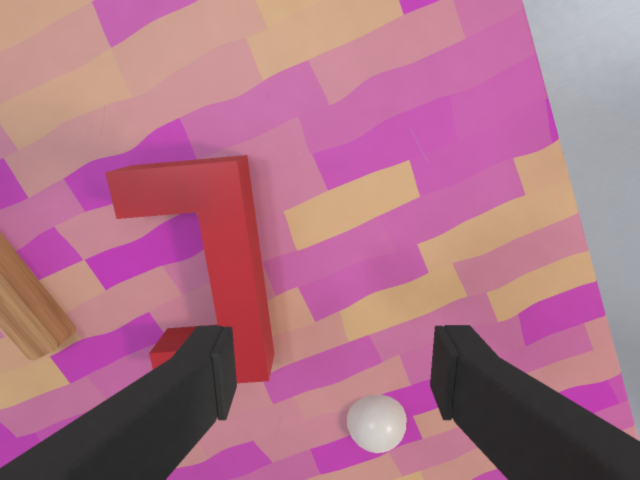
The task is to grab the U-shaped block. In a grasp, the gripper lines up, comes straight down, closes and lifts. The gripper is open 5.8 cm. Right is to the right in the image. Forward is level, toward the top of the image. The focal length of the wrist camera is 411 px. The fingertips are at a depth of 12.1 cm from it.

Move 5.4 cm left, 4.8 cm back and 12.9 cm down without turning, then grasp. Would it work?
Yes
